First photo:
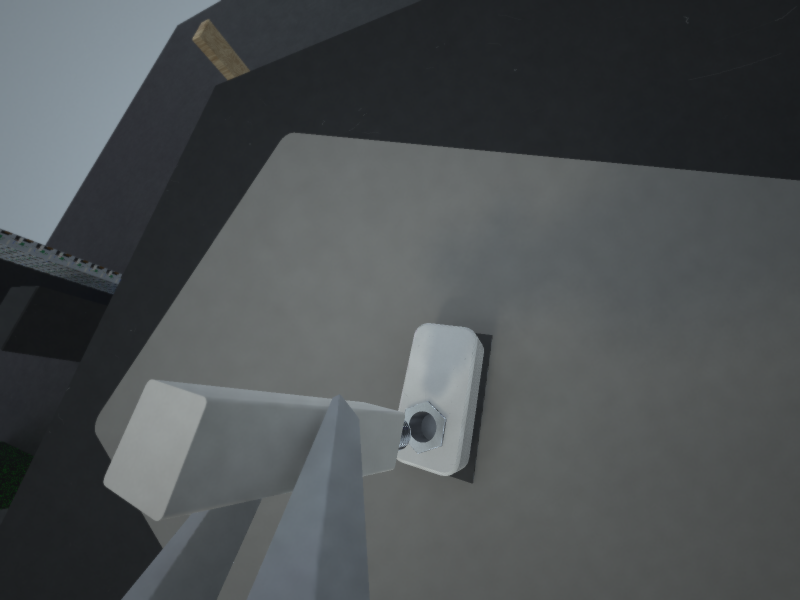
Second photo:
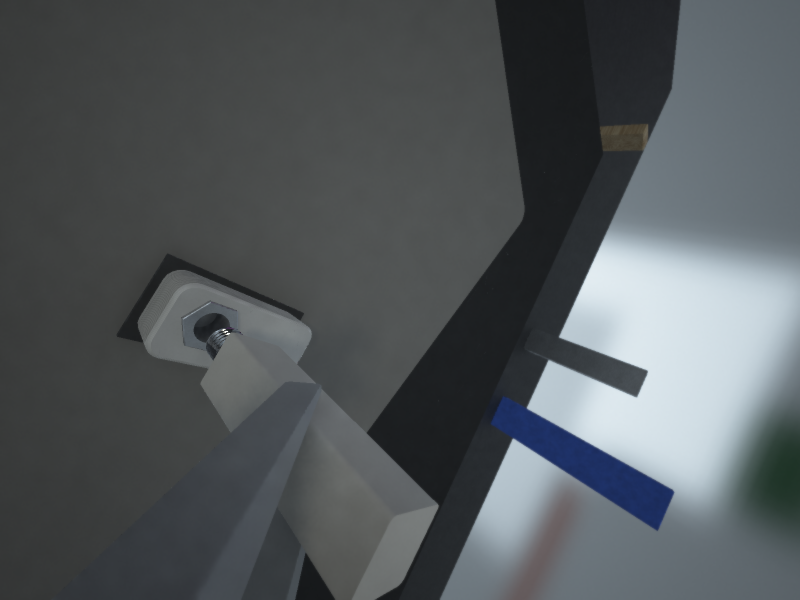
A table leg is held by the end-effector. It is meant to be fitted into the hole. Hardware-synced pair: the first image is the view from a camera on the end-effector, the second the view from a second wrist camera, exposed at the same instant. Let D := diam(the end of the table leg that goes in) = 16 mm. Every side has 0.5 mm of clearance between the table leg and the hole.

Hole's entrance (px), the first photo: (422, 426)
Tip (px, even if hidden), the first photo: (397, 433)
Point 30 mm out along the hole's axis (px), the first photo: (403, 426)
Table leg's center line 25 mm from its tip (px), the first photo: (374, 434)
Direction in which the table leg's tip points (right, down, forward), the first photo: [0.38, 0.36, 0.85]
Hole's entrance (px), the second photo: (212, 328)
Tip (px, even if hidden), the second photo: (224, 342)
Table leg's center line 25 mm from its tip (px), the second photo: (244, 366)
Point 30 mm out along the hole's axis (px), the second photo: (231, 351)
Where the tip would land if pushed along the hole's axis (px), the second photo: (207, 320)
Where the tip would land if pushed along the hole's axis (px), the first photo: (416, 432)
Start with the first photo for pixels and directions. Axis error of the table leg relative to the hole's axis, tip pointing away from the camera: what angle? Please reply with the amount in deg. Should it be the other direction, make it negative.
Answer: -0.5
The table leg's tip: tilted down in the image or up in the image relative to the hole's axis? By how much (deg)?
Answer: 0.2° up
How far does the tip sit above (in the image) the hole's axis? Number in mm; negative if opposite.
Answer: -3.4
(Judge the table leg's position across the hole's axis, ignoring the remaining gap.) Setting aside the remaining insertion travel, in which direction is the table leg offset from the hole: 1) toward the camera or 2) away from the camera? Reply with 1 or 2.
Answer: 2
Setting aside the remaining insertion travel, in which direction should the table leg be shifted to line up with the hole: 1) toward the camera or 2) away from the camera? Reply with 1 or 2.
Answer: 1
